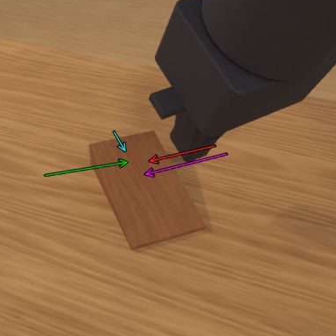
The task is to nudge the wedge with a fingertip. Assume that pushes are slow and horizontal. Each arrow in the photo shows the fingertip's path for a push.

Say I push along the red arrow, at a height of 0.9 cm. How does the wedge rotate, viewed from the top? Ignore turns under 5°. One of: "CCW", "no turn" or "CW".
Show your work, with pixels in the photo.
The push goes from [215, 145] to [150, 160].
In the photo, it goes mostly left.
The center of mass is at [138, 177].
The push's line passes above the center of mass.
Pushing left, above the center of mass, turns it counterclockwise.
Answer: CCW
